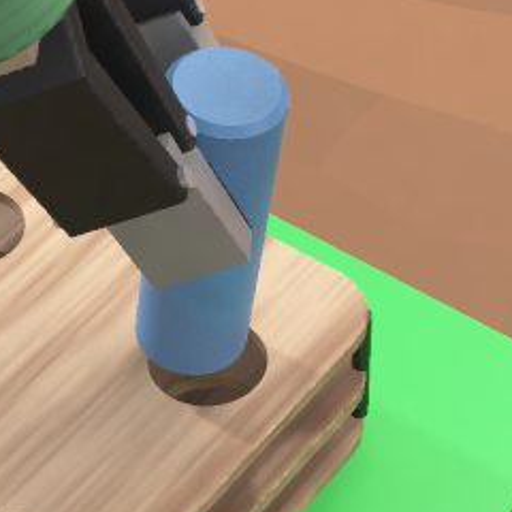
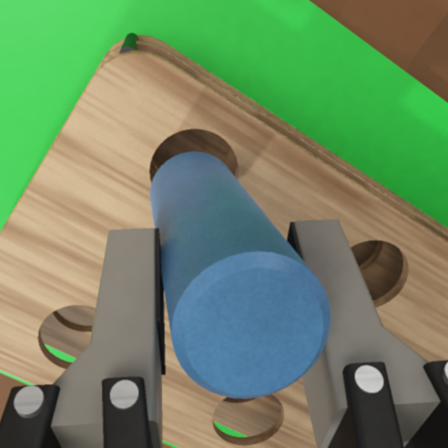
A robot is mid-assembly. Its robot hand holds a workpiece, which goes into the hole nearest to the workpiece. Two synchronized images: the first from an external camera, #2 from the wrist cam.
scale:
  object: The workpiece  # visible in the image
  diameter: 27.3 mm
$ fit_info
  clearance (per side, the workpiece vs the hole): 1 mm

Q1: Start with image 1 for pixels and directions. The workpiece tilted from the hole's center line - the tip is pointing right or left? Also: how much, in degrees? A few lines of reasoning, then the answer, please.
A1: Tip at [190, 335]
50 mm back along its center line: [210, 199]
If it were straight, that would be at [184, 188]
The difference has a component of 25.9 px right
At about 4.44 px/mm, that's 25.9 / 4.44 = 5.8 mm
Its tail end leans asin(5.8 / 50) = 7° that way, so its tip points left
=> Left, 7°
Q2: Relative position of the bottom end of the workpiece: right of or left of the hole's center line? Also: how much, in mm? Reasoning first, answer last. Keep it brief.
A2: Tip at [190, 335], hole at [207, 359]
Gap along the axis ≈ 7.9 mm
Pushed straight in, it lands at [191, 356]
Its miss has a component of 16.2 px left
Scale that way ≈ 4.1 px/mm
Offset = 16.2 / 4.1 = 4.0 mm
=> Left, 4.0 mm
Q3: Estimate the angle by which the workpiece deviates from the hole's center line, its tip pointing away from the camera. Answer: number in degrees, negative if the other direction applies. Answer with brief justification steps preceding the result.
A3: If it were straight, the workpiece would be seen about 41° from end-on
It's seen about 38° from end-on
Its tail end leans 41 - 38 = 3° closer to the camera, so its tip points farther from the camera
=> 3
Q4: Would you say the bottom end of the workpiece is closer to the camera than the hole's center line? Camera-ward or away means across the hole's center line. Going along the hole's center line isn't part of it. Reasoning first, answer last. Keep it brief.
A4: Image 1: tip at [190, 335], hole at [207, 359]
Image 2: tip at [192, 192], hole at [194, 171]
Let g be the gap along the axis, d the offset away from image 1's camera, and s the offset to the right in image 1
s ≈ -3.9 mm
In image 1 it looks 6.2 mm out along the axis: 0.65 g + 0.76 d = 6.2
In image 2 it looks -1.8 mm across the axis (right is positive): -1.0 d + 0.08 s = -1.8
Solving: g = 7.8 mm, d = 1.5 mm
=> No
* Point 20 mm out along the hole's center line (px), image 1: [205, 305]
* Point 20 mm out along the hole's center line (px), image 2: [198, 195]
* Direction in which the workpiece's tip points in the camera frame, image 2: [-0.13, -0.24, 0.96]
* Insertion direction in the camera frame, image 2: [-0.08, -0.36, 0.93]
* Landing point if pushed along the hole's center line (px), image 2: [190, 183]
